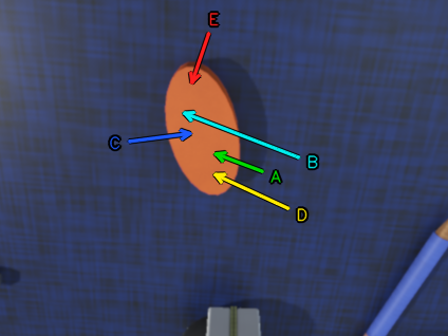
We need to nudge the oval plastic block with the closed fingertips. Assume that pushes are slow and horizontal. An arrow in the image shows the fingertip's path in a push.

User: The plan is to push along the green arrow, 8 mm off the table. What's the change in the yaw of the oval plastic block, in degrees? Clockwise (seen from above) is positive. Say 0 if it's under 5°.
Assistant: 13
